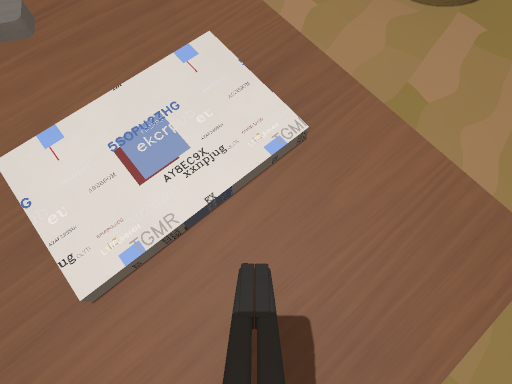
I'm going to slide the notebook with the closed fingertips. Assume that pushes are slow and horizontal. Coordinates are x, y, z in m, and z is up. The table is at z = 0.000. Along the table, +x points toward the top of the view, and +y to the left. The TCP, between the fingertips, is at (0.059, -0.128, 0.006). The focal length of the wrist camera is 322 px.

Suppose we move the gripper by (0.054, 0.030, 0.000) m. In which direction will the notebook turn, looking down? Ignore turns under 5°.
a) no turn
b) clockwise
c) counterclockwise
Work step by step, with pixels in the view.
The push goes from (254, 269) to (193, 158).
In the view, it goes mostly up.
The center of mass is at (158, 149).
The push's line passes right of the center of mass.
Pushing up, right of the center of mass, turns it counterclockwise.
Answer: c

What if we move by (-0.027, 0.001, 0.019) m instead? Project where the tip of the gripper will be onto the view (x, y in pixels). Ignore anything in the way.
(253, 339)
